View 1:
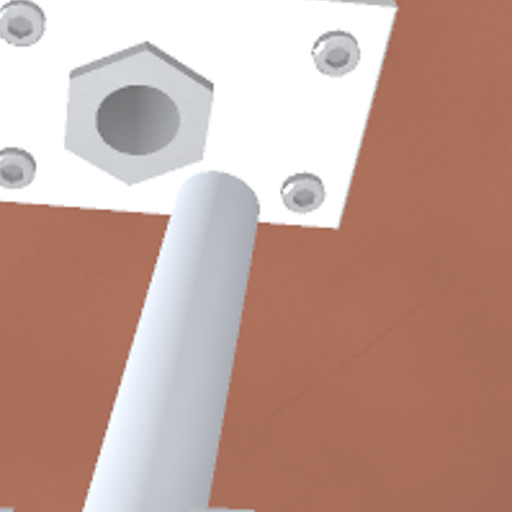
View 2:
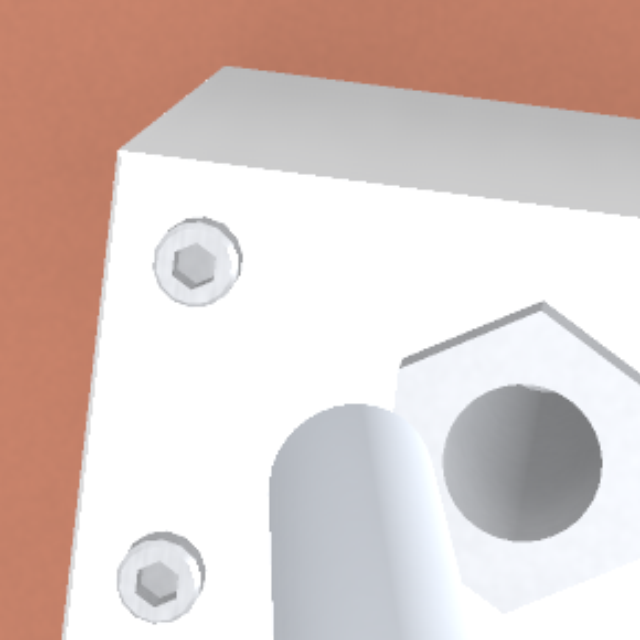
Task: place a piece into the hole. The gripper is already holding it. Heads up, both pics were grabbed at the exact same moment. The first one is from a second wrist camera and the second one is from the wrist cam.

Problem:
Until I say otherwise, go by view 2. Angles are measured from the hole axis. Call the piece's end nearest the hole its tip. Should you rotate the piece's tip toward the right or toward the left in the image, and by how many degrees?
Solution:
Toward the right, 12°

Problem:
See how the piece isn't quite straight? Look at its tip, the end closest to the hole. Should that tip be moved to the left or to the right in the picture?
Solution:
Right

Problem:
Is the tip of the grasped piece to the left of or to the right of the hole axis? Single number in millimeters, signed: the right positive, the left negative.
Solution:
-8.4

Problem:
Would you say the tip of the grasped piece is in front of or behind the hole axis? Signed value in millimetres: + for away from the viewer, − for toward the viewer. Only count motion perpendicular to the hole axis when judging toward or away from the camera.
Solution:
-0.5
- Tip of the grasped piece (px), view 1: (217, 205)
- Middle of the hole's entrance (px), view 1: (137, 120)
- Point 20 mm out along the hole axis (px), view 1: (136, 249)
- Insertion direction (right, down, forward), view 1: [-0.02, -0.49, 0.87]
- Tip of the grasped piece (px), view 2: (351, 484)
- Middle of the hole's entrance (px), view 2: (522, 463)
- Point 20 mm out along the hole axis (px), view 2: (489, 627)
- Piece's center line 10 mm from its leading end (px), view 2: (363, 567)
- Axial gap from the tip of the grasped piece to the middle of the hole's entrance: 10.6 mm
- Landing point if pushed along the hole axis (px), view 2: (381, 410)
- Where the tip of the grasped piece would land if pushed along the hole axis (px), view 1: (211, 142)

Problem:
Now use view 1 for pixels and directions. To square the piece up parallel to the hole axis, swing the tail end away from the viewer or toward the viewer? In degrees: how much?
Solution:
1° away
